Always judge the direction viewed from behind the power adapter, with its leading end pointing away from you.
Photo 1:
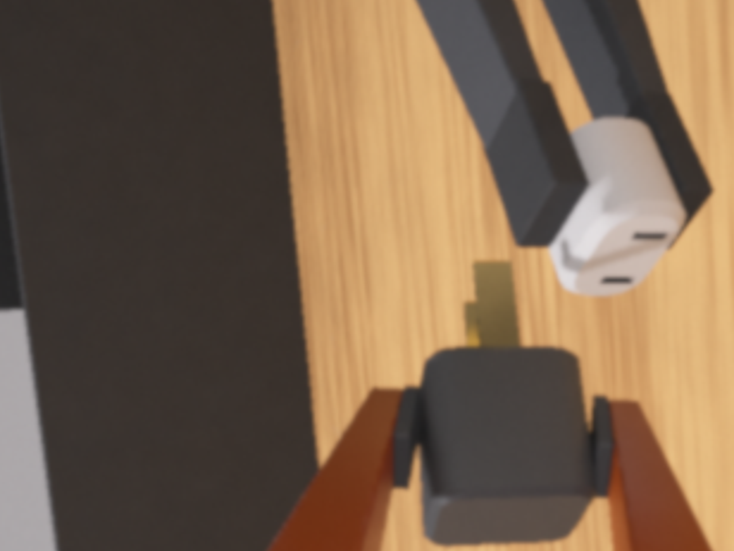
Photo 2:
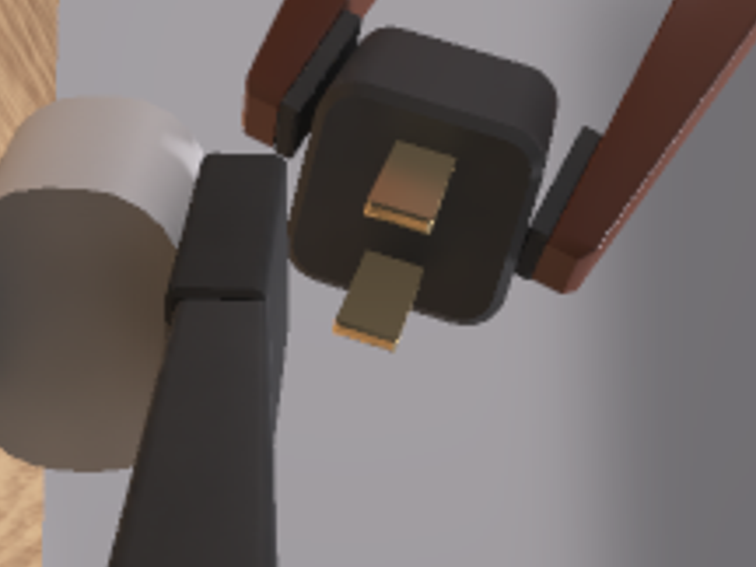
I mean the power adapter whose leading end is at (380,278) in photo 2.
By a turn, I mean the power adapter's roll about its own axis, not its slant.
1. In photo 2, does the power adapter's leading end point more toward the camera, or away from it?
toward
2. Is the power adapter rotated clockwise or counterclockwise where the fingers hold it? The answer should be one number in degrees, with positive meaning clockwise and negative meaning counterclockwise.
7
